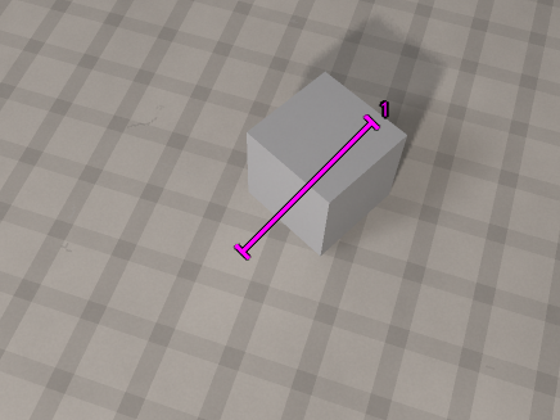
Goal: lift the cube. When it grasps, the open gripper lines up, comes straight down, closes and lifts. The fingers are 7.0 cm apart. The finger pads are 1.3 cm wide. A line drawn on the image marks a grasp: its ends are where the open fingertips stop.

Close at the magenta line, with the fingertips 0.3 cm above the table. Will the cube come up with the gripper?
Yes
